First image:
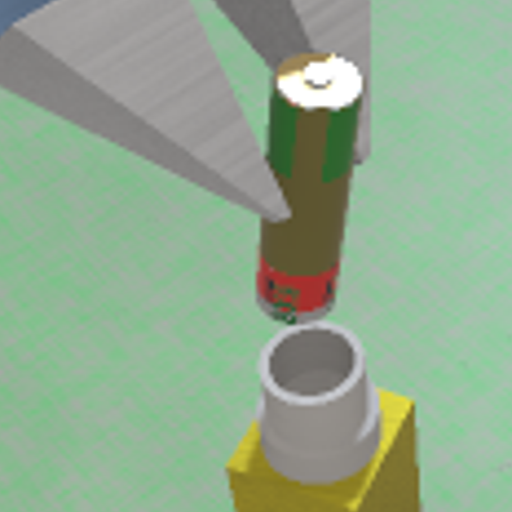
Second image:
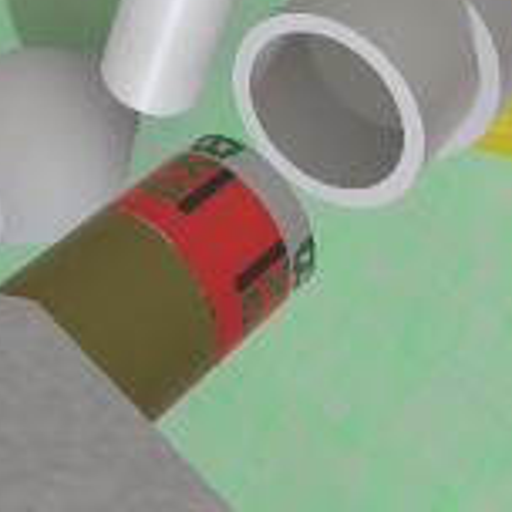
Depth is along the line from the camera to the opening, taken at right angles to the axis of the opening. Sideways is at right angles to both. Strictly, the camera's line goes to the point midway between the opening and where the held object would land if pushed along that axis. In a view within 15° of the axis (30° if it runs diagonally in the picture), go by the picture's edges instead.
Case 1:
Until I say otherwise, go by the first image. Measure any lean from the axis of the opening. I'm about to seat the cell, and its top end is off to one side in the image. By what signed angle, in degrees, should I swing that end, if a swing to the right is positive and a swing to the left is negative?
-9.4°
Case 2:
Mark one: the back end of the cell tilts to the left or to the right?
right
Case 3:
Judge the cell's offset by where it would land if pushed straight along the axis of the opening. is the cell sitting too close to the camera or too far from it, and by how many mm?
too far from the camera, 1.2 mm
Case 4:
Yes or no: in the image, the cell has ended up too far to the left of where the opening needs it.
Yes
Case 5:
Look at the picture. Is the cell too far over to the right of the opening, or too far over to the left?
left
